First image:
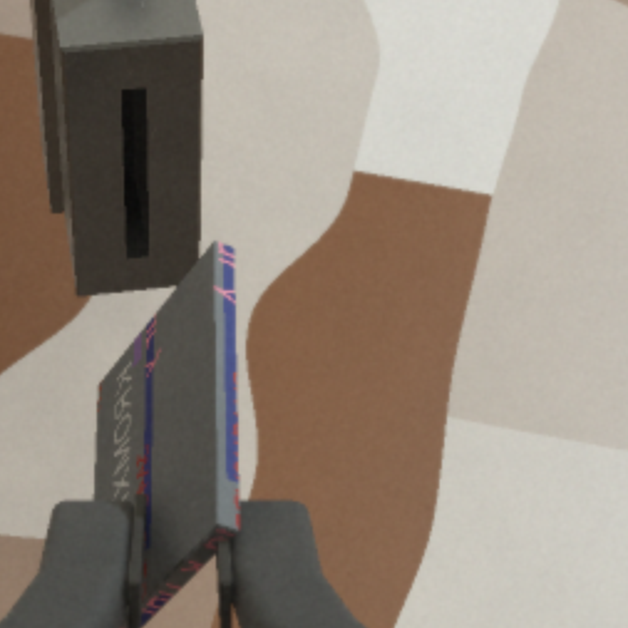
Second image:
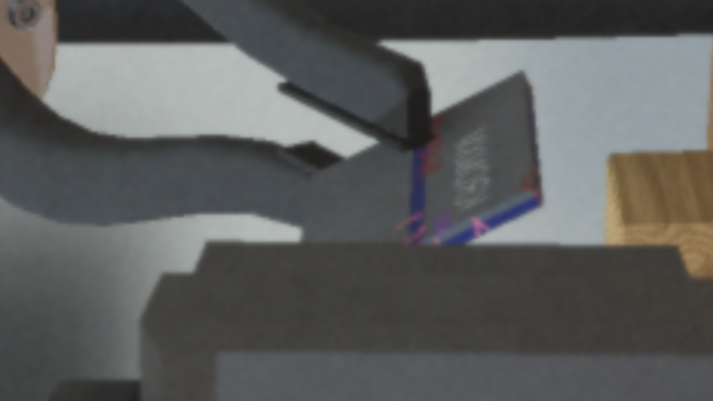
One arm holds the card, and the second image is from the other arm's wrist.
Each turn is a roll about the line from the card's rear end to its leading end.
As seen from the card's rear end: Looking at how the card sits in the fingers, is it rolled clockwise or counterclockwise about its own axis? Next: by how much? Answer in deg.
Clockwise, 28°

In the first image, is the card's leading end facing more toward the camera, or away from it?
Away

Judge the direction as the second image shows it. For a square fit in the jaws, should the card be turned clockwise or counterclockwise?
Clockwise

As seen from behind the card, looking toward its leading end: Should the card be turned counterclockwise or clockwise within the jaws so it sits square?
Counterclockwise

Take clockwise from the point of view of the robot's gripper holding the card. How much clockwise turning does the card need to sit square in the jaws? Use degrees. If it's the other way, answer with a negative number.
-28
